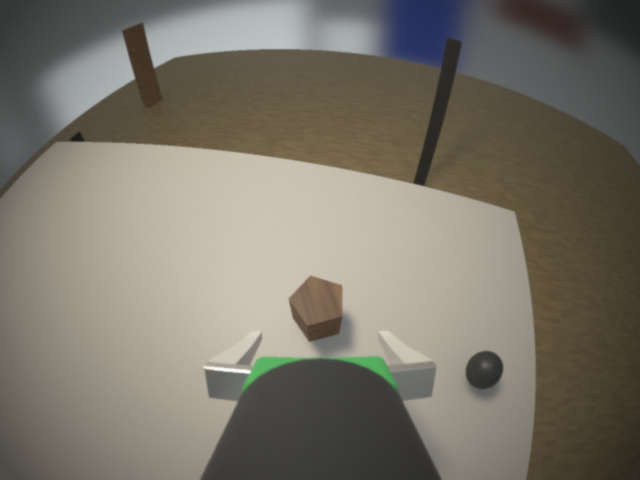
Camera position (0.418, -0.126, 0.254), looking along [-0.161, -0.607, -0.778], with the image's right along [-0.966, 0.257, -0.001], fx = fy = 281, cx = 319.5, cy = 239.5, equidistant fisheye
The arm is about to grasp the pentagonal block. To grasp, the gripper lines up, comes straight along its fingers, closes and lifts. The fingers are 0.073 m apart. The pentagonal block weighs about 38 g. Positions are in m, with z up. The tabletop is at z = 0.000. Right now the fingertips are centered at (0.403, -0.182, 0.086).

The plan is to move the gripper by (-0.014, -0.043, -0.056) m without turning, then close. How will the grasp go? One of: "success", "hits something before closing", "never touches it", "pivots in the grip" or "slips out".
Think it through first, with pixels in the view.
Open fingertips: (281, 309) and (364, 308)
Their height above the table: 0.030 m
Way in: clear.
The fingers overlap it by 0.019 m from their tips.
Width at the pads: 0.041 m
Once gripped, the pads press on it about 20° from head-on.
Weight: about 38 g
Center of mass: (318, 310)
The pads can hold that.
Answer: success

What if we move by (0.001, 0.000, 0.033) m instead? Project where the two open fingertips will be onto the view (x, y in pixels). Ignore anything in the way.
(248, 314) and (387, 314)

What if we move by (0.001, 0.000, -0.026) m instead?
(267, 347) and (369, 347)

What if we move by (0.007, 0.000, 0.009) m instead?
(248, 332) and (370, 333)

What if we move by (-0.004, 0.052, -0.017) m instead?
(288, 415) and (403, 411)

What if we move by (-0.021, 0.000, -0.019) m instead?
(296, 337) and (400, 335)

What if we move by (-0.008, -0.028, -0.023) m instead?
(271, 309) and (369, 309)

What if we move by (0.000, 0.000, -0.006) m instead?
(263, 338) and (376, 338)
